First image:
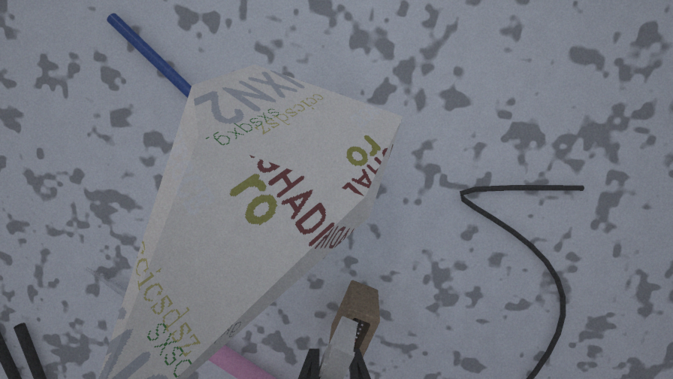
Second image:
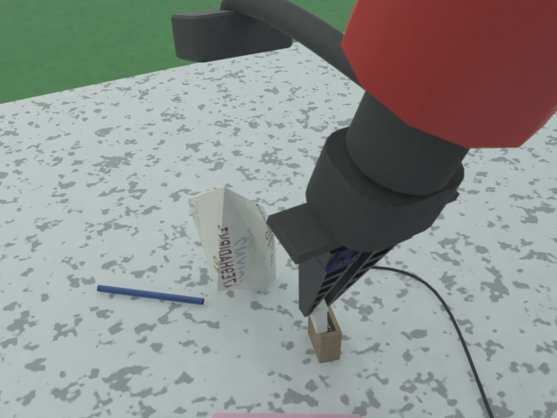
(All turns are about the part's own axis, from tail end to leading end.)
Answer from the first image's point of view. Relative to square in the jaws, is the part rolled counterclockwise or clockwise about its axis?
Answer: clockwise
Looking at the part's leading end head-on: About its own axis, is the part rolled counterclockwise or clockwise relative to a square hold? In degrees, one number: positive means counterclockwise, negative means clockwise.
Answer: 21
